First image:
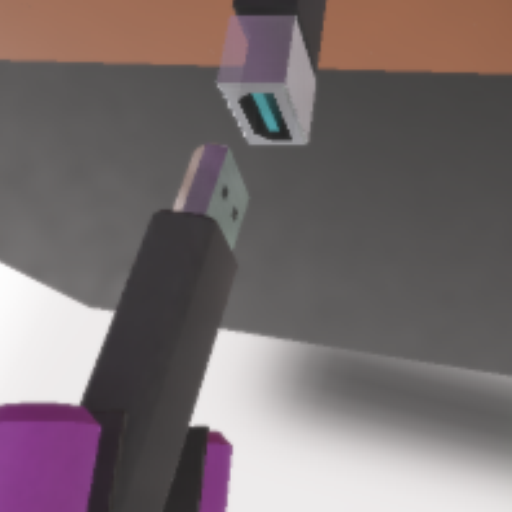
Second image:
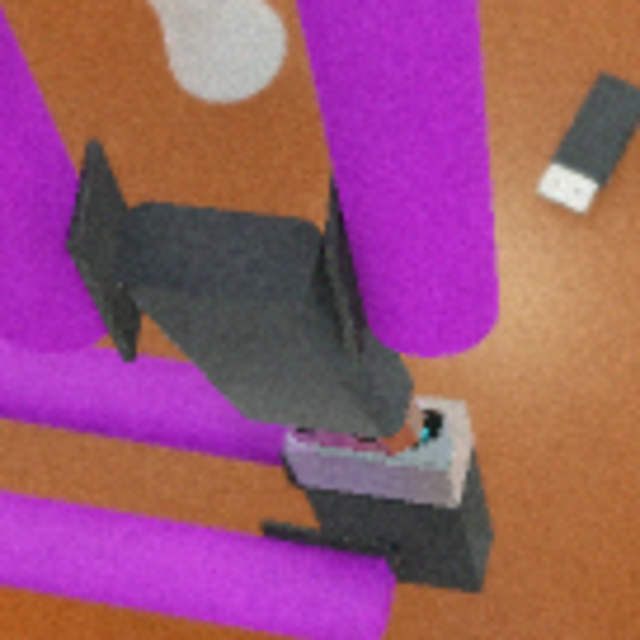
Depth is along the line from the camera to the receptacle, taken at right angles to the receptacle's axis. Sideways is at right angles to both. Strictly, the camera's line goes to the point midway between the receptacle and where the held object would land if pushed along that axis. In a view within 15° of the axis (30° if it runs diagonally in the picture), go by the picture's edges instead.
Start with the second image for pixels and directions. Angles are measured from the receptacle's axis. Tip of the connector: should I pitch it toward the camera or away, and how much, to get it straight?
Toward, 3°

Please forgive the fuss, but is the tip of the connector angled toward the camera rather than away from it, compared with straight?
No

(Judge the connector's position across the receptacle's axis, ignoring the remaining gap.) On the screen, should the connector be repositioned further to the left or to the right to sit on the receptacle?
It should be repositioned further to the right.

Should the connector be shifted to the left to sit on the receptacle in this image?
No

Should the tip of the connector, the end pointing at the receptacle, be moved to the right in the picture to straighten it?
No

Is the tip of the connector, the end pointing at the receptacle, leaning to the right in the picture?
Yes

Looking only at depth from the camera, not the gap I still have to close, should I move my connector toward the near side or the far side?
Toward the far side.
